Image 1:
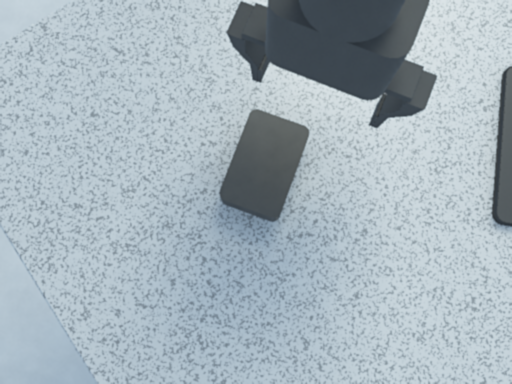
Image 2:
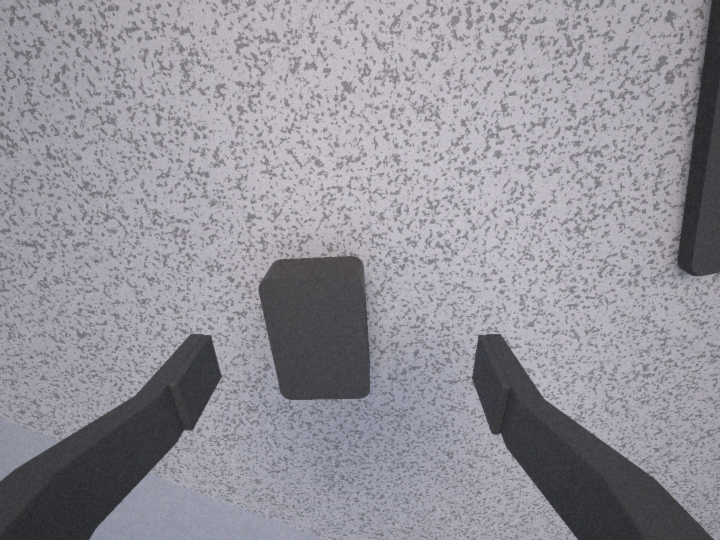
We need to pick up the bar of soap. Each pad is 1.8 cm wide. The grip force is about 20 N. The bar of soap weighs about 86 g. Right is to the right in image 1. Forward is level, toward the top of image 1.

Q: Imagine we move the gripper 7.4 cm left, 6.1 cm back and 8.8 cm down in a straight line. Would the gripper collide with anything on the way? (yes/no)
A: yes
